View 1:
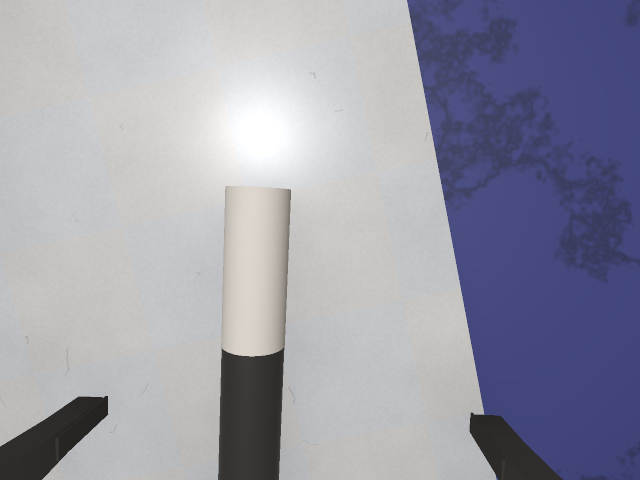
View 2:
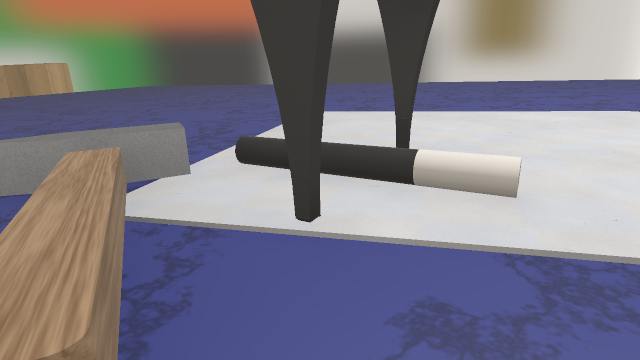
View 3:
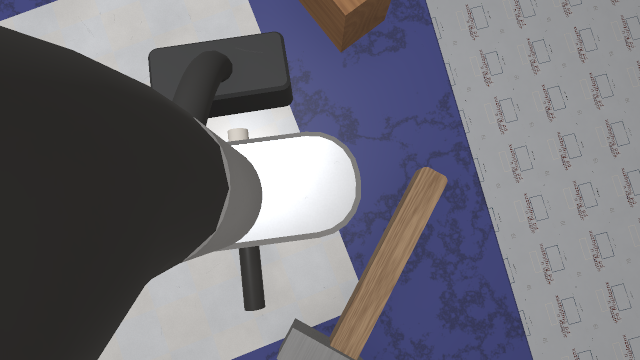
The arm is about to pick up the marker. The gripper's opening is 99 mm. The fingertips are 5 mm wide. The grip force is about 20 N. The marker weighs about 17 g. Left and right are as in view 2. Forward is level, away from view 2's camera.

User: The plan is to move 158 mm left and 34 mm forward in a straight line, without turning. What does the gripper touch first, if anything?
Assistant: The hammer
